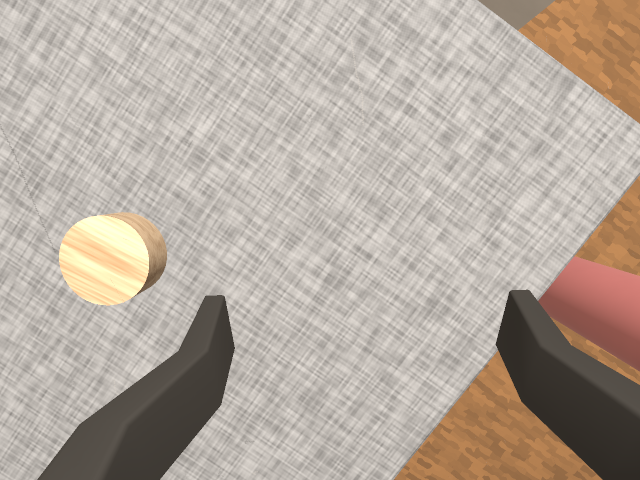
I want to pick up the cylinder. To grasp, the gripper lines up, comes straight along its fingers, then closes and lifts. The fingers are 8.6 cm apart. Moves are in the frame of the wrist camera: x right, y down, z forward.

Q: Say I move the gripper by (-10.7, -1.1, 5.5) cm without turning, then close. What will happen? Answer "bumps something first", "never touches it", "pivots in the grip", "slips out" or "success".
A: success
